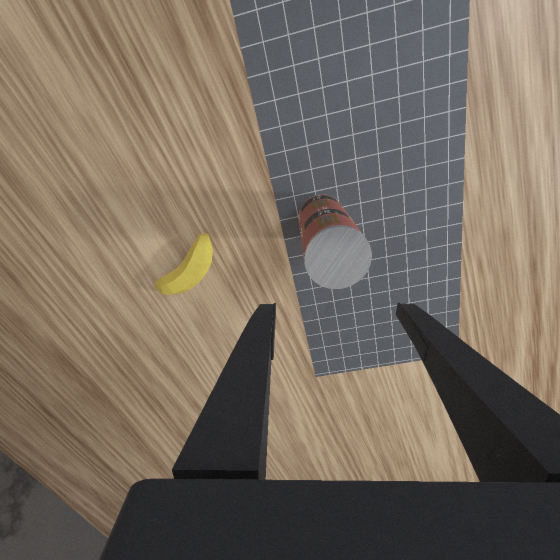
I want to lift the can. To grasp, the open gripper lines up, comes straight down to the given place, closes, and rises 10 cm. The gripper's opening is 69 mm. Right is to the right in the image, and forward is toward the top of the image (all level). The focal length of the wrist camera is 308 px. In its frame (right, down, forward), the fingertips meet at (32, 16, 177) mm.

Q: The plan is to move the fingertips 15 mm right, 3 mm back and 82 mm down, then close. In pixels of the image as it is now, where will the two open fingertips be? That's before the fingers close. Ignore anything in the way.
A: (297, 260) and (382, 259)

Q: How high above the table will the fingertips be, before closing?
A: 127 mm

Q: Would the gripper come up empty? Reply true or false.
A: false

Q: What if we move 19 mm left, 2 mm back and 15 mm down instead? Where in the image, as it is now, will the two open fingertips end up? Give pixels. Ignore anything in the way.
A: (246, 298) and (356, 297)

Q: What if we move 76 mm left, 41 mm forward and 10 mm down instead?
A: (138, 234) and (262, 234)
